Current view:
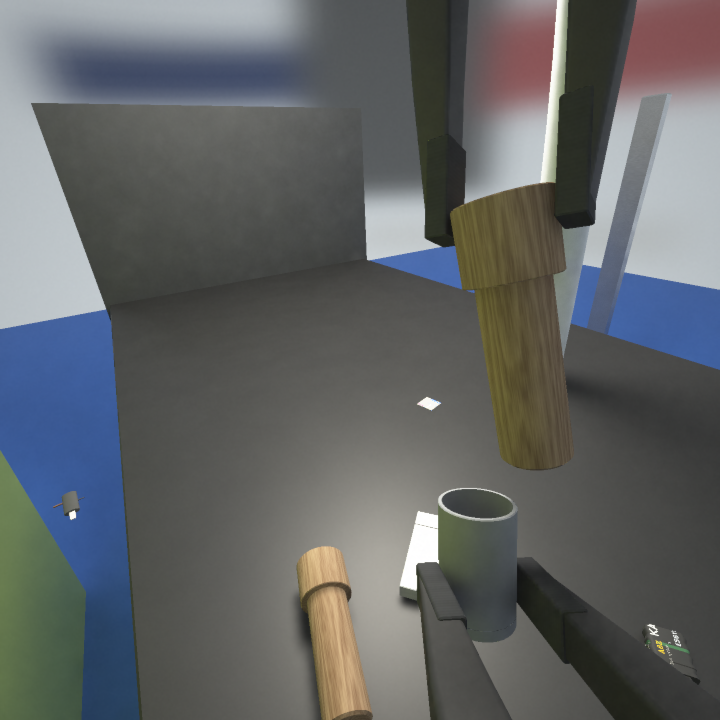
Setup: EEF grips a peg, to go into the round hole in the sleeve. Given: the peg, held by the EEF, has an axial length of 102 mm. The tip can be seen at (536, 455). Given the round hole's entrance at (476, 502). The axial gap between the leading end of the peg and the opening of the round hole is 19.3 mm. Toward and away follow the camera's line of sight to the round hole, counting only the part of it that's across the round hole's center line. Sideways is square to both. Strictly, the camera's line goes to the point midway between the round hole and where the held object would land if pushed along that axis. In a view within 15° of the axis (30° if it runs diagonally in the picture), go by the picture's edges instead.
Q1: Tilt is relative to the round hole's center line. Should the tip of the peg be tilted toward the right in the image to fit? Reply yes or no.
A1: no
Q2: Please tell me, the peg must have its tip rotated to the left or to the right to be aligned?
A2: To the left.
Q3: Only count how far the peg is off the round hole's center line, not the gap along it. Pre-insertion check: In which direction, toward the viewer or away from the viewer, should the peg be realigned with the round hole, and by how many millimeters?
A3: Toward the viewer, 9.2 mm
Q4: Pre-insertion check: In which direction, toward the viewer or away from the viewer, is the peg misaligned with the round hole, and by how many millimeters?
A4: Away from the viewer, 9.2 mm
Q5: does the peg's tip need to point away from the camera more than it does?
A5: no
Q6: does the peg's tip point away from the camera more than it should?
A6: yes
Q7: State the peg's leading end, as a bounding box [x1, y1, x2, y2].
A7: [504, 442, 570, 470]
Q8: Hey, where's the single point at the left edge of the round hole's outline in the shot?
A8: (442, 497)
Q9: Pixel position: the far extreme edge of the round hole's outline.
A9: (478, 489)
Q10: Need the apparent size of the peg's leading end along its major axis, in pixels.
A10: 66
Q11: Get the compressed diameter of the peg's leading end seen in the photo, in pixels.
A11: 28
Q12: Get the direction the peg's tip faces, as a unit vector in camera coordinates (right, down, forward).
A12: [0.21, 0.96, 0.19]
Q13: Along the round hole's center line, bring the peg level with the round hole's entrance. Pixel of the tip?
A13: (535, 500)
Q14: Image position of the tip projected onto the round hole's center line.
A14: (476, 456)
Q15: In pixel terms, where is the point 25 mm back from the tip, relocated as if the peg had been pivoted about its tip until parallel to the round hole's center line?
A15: (536, 395)
